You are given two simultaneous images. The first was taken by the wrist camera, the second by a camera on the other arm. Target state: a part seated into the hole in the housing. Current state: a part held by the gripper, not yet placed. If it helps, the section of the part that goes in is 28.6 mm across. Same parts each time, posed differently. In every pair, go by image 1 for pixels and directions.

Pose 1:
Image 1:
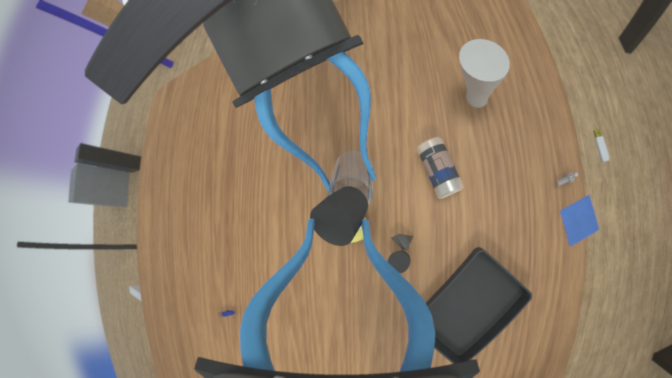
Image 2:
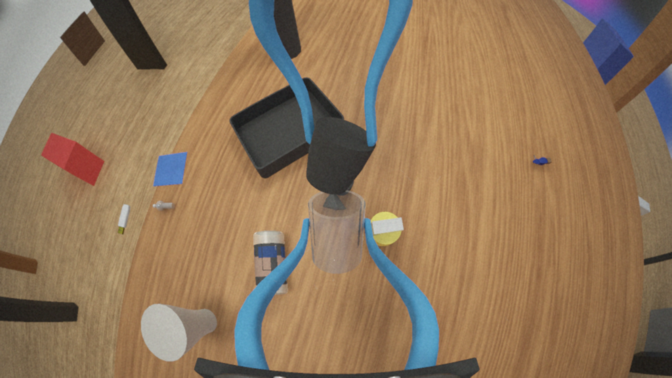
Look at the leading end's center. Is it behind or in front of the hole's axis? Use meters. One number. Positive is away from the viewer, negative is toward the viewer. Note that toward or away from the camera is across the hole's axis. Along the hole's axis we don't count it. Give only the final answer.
-0.0067
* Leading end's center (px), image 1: (352, 201)
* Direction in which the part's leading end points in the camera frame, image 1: [0.48, -0.48, 0.73]

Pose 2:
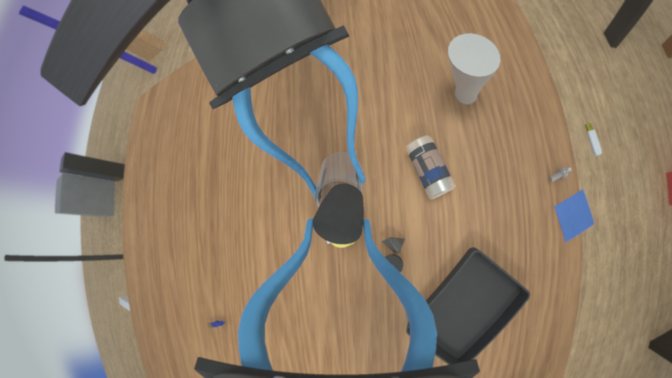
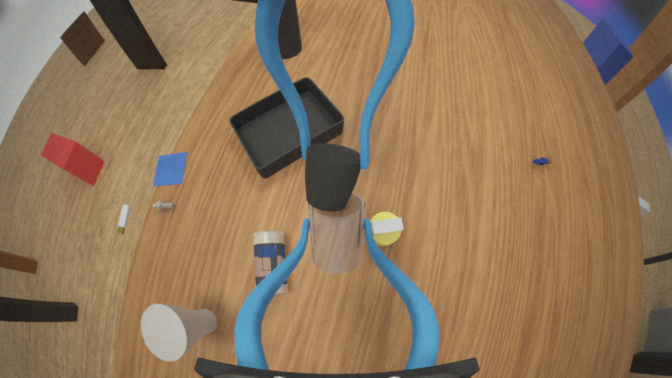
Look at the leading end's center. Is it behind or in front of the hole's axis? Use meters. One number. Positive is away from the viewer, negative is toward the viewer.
-0.0034
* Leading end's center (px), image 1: (346, 197)
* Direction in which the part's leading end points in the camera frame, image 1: [0.21, -0.61, 0.77]

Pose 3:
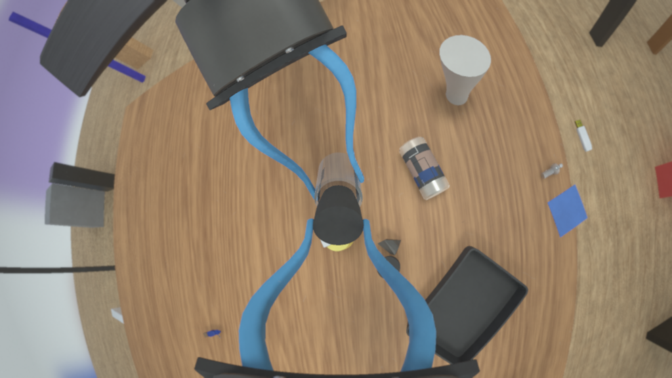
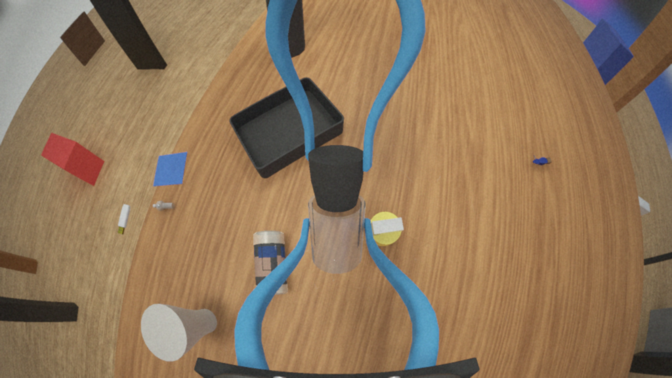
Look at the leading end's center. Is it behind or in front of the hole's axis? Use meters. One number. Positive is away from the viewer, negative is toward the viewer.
0.0000
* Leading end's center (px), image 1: (338, 199)
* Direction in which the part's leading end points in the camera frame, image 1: [0.01, -0.52, 0.85]

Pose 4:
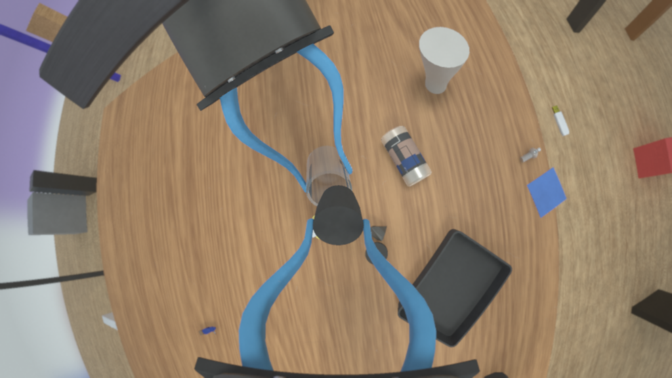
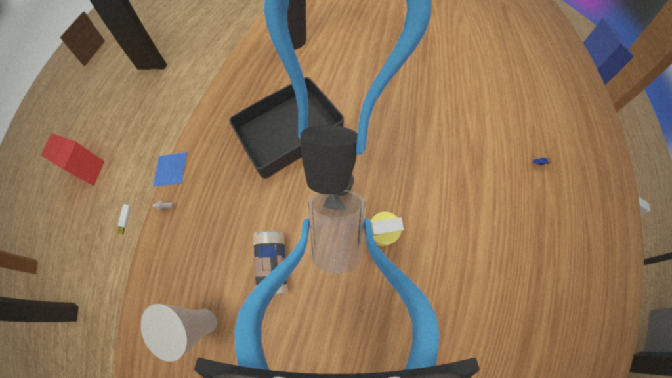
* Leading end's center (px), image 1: (338, 199)
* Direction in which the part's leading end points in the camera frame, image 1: [0.01, -0.52, 0.85]

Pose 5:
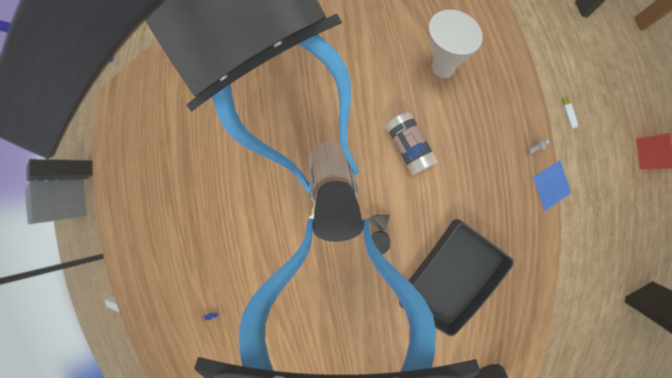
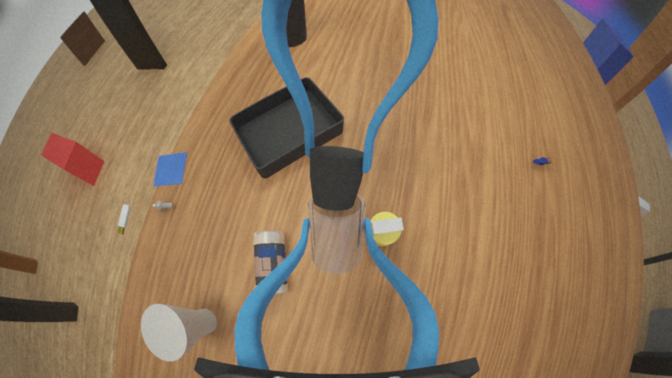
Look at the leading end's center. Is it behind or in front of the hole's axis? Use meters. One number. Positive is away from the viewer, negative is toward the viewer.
-0.0027
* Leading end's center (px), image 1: (335, 192)
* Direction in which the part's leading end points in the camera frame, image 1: [-0.06, -0.77, 0.64]

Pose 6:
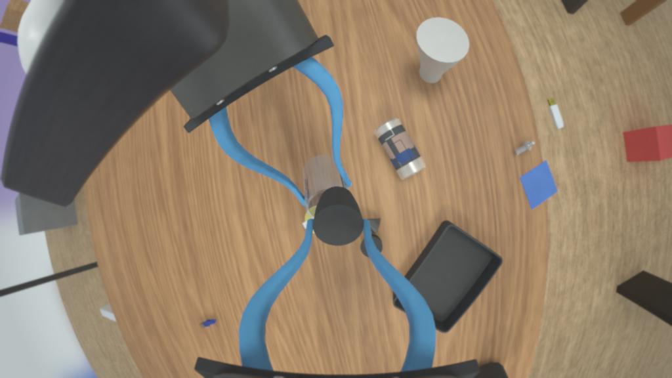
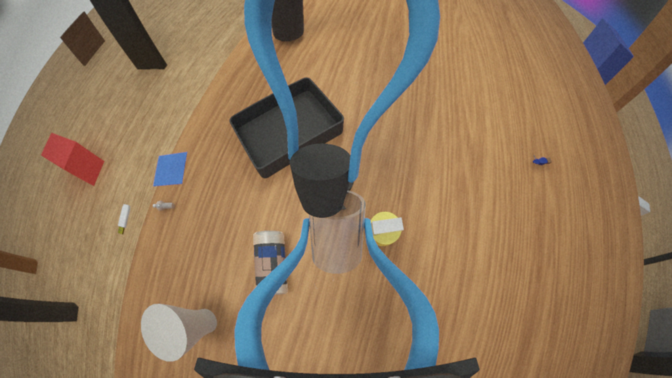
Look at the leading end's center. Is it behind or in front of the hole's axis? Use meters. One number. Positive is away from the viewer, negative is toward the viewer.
-0.0063
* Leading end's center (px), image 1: (336, 201)
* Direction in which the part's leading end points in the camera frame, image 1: [-0.03, -0.47, 0.88]
